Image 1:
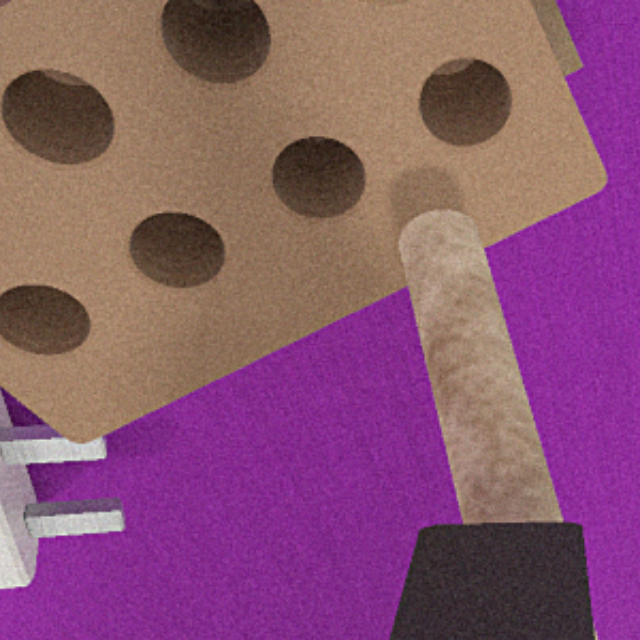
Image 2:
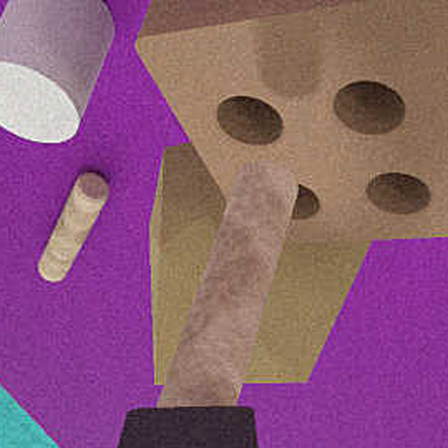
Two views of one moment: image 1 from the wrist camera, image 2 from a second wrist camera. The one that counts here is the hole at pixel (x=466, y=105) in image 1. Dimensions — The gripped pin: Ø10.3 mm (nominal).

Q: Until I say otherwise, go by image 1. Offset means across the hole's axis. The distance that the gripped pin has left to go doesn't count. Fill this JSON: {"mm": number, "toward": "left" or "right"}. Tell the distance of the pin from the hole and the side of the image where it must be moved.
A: {"mm": 8.5, "toward": "right"}

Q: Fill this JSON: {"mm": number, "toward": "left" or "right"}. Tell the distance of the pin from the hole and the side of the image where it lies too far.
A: {"mm": 8.5, "toward": "left"}

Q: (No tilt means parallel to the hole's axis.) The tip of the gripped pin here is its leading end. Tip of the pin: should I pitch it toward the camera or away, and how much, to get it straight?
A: Away, 7.9°

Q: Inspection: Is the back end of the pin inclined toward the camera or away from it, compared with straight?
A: The back end is inclined 7.9° away from the camera.

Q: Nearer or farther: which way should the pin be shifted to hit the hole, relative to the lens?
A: Nearer

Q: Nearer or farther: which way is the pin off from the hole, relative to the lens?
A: Farther
